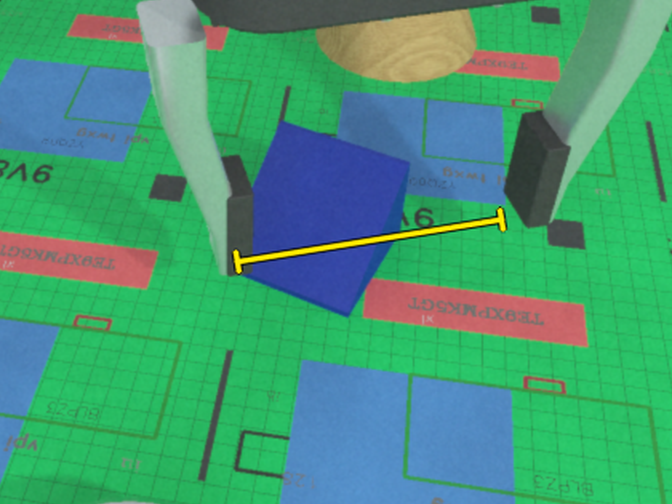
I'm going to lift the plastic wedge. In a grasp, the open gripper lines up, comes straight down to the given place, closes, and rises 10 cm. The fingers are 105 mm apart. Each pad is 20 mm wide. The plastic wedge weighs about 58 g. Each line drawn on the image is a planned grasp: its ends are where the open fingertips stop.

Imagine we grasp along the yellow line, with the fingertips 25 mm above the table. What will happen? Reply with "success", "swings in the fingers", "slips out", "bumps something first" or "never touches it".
slips out
